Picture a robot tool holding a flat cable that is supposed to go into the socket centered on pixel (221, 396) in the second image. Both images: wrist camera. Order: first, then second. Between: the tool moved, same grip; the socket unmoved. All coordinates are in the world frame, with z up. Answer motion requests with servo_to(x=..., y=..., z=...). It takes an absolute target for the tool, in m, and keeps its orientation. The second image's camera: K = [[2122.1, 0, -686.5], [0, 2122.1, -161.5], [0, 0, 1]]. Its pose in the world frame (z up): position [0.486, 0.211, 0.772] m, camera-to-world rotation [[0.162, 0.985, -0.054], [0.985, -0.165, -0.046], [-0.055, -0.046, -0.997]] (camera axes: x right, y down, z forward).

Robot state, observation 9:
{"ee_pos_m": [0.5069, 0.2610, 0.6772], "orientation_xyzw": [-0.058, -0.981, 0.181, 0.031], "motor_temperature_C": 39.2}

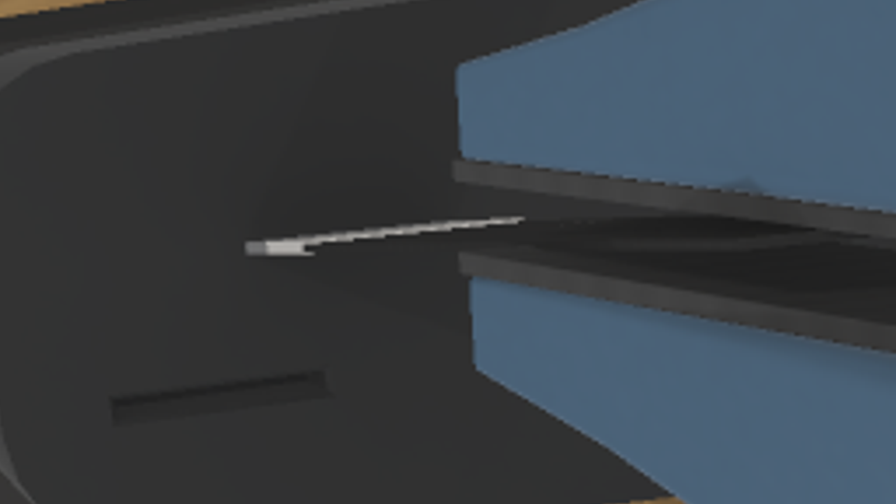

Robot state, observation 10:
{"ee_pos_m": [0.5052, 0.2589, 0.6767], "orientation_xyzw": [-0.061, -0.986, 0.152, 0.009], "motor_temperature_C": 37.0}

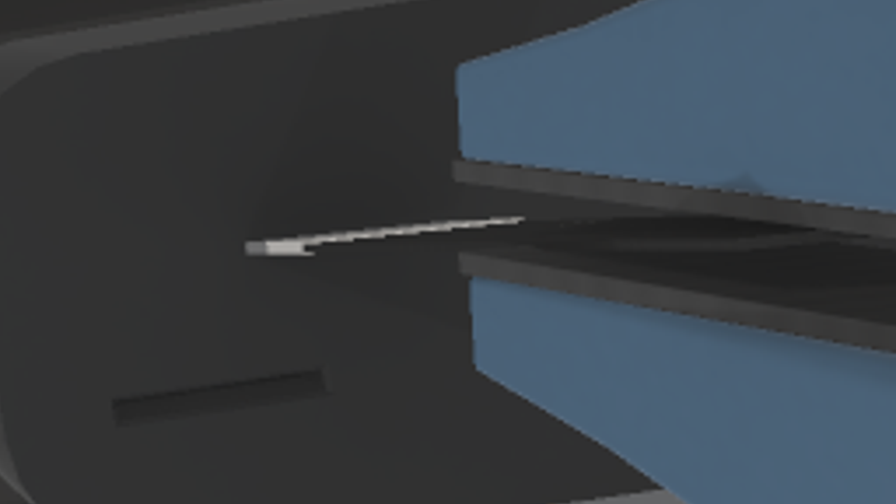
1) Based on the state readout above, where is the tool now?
[0.5052, 0.2589, 0.6767]
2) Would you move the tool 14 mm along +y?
servo_to(x=0.5052, y=0.2729, z=0.6767)
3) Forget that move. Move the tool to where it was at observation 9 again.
servo_to(x=0.5069, y=0.2610, z=0.6772)
